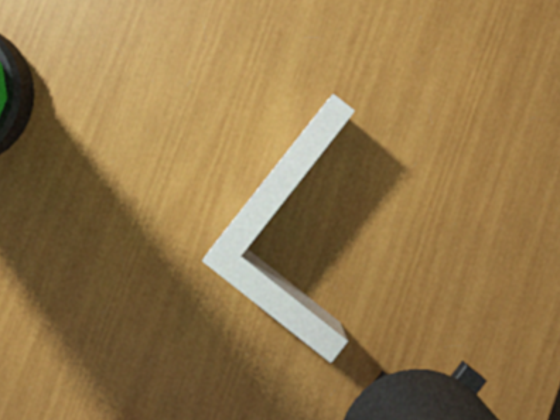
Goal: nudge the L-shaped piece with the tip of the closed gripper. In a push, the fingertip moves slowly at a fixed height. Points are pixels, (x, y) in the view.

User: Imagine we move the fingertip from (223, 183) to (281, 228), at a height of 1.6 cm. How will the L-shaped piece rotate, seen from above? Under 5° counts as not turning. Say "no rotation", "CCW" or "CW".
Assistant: no rotation
